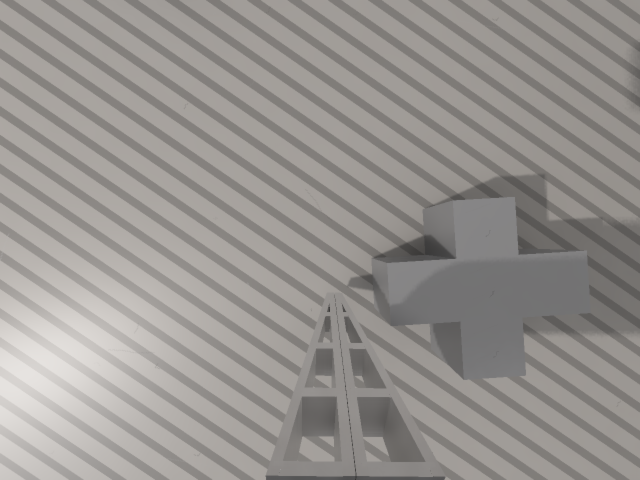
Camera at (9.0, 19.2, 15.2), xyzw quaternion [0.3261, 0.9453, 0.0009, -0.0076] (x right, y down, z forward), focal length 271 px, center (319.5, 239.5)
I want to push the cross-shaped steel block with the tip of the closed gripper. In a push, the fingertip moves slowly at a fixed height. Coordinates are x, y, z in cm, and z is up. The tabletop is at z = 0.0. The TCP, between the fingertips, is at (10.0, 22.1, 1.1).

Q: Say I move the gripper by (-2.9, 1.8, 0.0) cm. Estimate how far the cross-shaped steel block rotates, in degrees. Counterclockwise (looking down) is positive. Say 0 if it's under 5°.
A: 0

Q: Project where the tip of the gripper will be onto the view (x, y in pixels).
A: (398, 288)

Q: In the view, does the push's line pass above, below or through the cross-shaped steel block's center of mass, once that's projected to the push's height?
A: Through it

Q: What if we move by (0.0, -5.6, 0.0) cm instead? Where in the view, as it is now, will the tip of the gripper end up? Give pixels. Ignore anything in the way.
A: (267, 211)

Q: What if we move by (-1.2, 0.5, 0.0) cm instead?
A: (357, 289)
